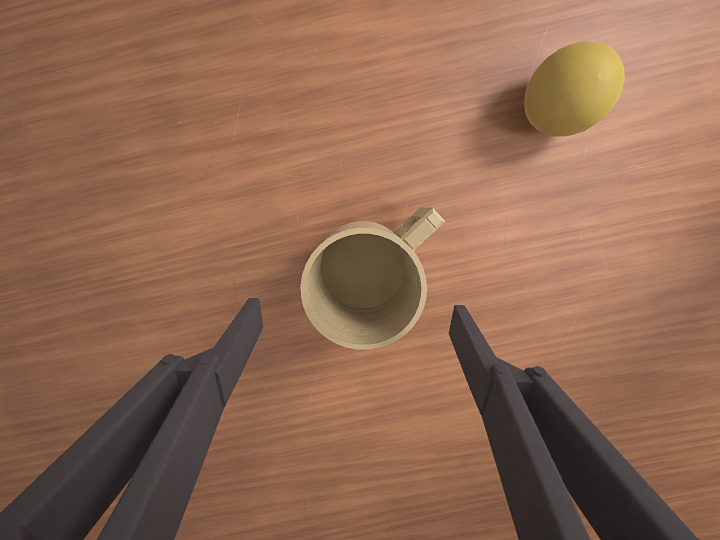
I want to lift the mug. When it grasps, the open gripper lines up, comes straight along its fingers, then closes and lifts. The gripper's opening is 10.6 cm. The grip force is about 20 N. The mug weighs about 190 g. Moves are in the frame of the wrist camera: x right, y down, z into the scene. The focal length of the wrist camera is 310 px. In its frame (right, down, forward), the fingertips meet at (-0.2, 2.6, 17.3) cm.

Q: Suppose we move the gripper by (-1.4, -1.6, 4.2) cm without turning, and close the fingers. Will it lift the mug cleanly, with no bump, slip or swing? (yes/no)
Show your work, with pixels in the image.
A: Open fingertips: (260, 282) and (412, 287)
Their height above the table: 5.5 cm
Way in: a finger hits the mug at (417, 319).
Answer: no
